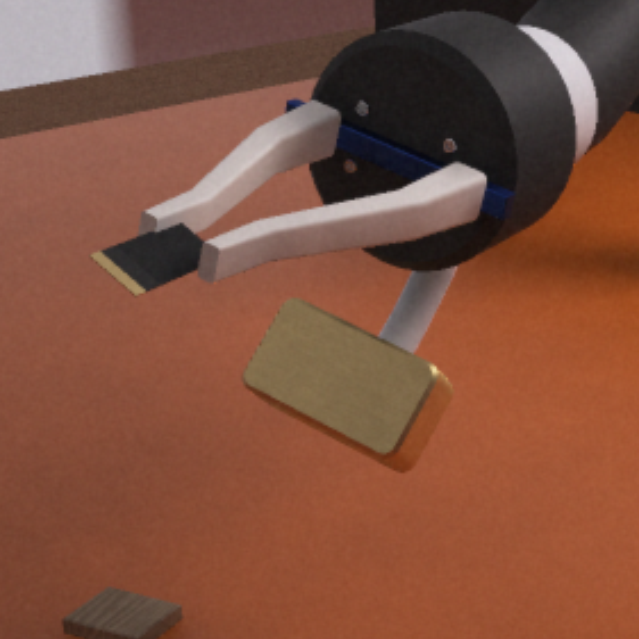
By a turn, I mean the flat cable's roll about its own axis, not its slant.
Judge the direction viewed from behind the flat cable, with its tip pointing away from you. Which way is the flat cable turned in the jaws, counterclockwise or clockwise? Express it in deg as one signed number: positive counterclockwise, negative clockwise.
15.2
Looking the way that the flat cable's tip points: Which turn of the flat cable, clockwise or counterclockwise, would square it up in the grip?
clockwise
